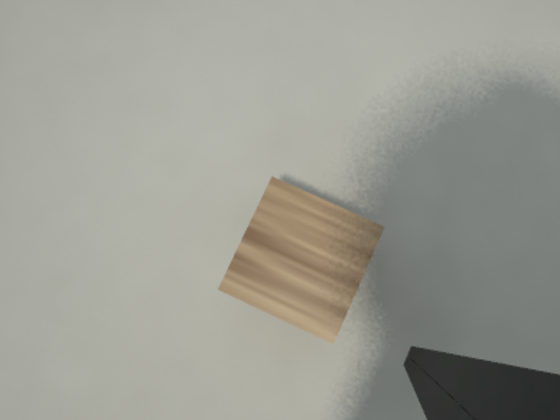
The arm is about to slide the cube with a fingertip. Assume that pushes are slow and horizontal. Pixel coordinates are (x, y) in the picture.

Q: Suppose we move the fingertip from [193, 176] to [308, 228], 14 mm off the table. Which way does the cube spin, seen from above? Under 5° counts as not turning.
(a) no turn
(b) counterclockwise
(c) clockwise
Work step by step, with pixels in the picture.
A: In the picture, it goes mostly right.
The center of mass is at [304, 260].
The push's line passes above the center of mass.
Pushing right, above the center of mass, turns it clockwise.
Answer: c
